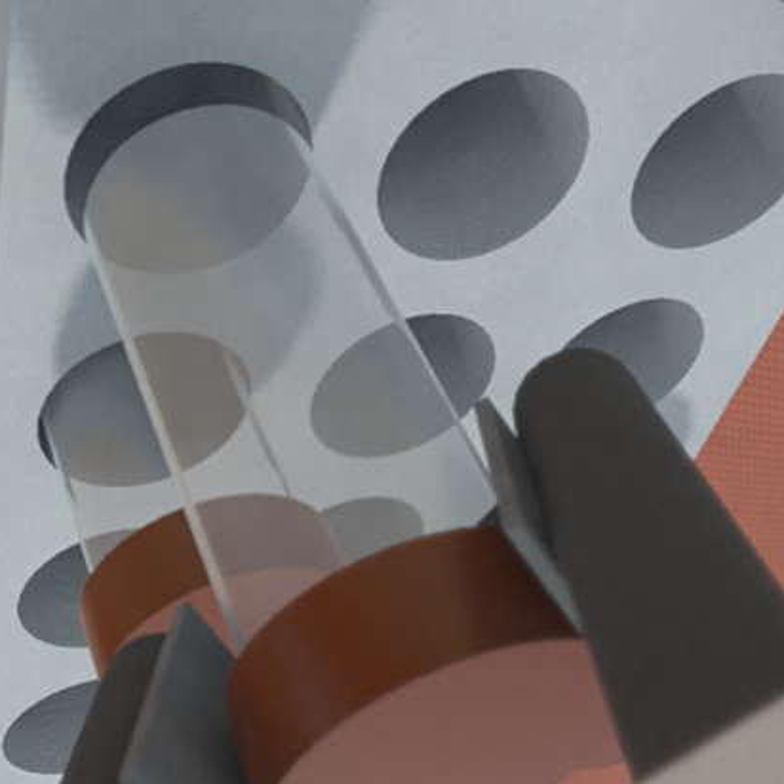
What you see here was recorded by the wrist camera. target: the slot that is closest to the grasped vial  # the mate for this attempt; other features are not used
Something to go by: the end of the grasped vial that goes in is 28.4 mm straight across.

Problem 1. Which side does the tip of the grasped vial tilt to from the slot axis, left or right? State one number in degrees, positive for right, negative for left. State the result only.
0
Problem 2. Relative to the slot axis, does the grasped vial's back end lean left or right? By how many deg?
0 deg
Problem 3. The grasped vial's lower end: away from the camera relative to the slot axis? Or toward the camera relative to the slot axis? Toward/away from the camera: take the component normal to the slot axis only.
toward
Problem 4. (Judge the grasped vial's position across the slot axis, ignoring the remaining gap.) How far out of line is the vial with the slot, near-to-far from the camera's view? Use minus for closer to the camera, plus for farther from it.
-1.1 mm
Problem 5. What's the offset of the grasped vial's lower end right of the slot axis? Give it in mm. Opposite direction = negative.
-0.3
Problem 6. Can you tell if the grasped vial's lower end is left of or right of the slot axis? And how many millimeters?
left, 0.3 mm
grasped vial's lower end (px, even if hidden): (202, 203)
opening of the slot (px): (191, 174)
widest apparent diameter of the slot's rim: 257 px
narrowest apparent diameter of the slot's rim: 201 px
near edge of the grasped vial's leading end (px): (164, 123)
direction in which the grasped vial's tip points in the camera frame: [-0.36, -0.73, 0.58]
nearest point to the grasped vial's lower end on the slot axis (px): (207, 208)
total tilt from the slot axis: 0 deg
